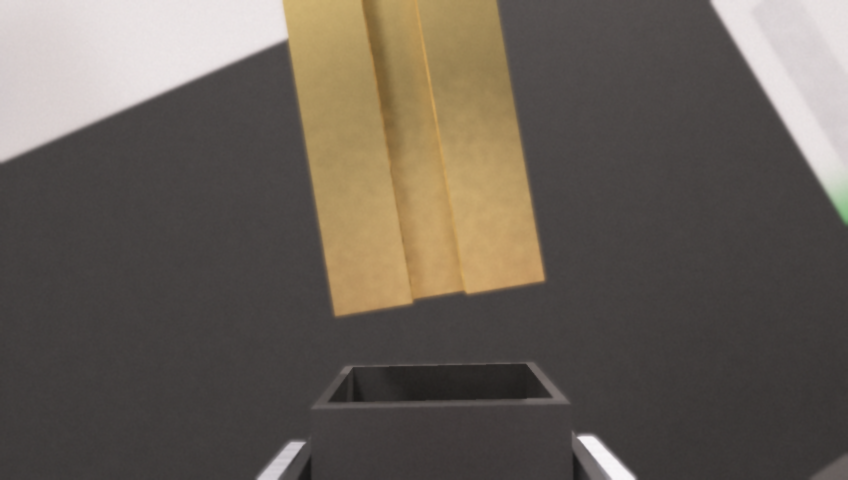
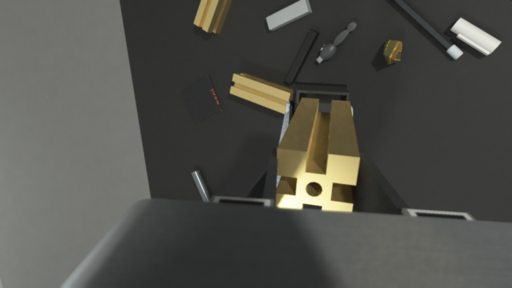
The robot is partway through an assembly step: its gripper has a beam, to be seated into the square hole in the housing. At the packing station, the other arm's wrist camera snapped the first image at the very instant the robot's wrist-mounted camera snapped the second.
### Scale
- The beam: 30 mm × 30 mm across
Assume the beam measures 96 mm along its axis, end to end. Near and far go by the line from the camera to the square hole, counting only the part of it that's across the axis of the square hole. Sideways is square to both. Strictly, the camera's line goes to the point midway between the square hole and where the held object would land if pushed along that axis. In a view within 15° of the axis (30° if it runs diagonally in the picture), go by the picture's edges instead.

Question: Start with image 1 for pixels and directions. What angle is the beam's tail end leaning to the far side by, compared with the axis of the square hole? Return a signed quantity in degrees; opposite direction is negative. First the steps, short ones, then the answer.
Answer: If it were straight, the beam would be seen about 87° from end-on
It's seen about 86° from end-on
Its tail end leans 87 - 86 = 1° to the near side, so its tip points to the far side
So: -1

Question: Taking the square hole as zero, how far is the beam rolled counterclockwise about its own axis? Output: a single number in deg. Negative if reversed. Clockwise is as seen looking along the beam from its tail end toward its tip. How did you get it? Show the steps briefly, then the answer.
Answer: Across its tip, its midline runs from x=347, y=307 to x=529, y=276
Matched to the square hole, that would run from x=347, y=307 to x=530, y=276
So it's rolled about 1° counterclockwise
So: 1

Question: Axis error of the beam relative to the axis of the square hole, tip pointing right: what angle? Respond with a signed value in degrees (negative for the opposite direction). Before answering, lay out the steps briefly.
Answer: Tip at x=438, y=292
30 mm back along its center line: x=407, y=109
If it were straight, that would be at x=434, y=107
The difference has a component of 26.8 px left
At about 6.15 px/mm, that's 26.8 / 6.15 = 4.4 mm
Its tail end leans asin(4.4 / 30) = 8° that way, so its tip points right
So: 8
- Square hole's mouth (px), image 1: x=439, y=380
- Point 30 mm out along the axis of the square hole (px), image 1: x=435, y=194
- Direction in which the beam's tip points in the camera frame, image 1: [0.17, 0.99, -0.01]
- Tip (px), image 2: x=323, y=122
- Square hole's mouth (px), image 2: x=320, y=116
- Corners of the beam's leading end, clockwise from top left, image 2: x=301, y=97, x=349, y=101, x=344, y=146, x=298, y=141
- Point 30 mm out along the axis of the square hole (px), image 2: x=325, y=129
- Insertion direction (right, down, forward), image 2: [0.08, -0.33, 0.94]
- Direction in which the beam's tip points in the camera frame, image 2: [0.22, -0.33, 0.92]
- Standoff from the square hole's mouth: 14.2 mm
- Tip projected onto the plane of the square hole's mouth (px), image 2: x=320, y=116
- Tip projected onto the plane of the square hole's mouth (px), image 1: x=440, y=380
